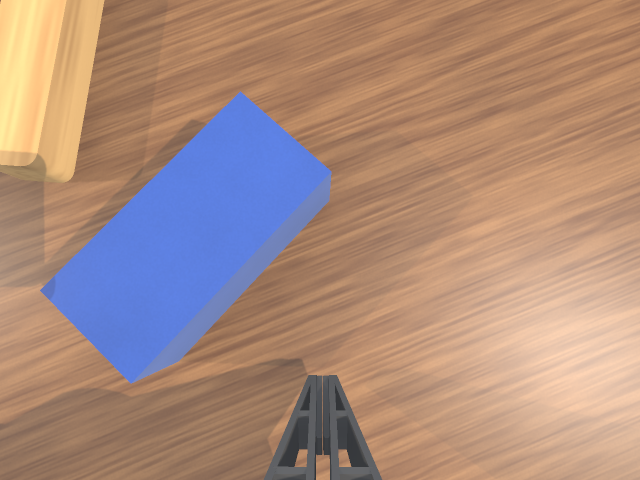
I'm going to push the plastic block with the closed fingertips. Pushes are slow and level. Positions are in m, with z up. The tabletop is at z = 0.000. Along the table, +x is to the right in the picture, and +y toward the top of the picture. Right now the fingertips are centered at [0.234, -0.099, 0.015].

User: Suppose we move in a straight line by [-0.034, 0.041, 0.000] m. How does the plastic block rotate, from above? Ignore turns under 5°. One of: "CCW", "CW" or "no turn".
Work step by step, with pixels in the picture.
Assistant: The push goes from [322, 383] to [222, 255].
In the picture, it goes mostly up.
The center of mass is at [206, 238].
The push's line passes through the center of mass.
Pushing up, through the center of mass, slides it with almost no turn.
Answer: no turn

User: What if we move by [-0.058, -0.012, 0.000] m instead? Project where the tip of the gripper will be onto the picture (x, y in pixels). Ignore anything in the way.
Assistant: [138, 421]

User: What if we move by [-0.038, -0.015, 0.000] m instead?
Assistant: [201, 434]

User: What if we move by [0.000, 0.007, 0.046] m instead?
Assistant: [322, 397]
